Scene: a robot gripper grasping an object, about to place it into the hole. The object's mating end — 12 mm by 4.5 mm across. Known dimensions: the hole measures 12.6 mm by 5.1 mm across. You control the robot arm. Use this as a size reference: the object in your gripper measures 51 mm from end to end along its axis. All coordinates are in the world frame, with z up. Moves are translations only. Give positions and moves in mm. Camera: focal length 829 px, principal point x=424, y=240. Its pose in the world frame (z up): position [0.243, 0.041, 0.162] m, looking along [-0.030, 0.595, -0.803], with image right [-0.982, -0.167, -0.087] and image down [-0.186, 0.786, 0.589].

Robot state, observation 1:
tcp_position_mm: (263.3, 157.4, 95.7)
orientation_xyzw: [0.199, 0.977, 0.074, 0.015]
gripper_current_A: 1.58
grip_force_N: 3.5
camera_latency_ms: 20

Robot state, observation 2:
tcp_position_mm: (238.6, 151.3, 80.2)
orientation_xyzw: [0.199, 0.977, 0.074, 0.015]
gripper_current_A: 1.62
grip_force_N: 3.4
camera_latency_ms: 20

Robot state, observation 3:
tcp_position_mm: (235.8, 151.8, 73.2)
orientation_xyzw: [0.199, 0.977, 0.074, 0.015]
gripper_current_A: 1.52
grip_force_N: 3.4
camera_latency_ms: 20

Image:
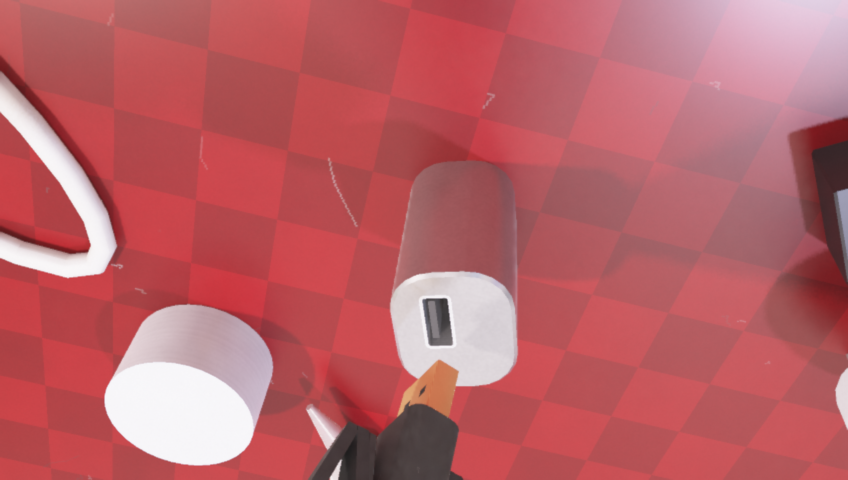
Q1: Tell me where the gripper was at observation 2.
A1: (238.6, 151.3, 80.2)

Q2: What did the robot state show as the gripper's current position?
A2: (235.8, 151.8, 73.2)

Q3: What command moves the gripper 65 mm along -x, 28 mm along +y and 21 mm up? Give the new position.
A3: (170.8, 179.8, 94.2)

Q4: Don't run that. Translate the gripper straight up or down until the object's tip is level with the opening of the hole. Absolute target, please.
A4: (235.8, 151.8, 57.3)
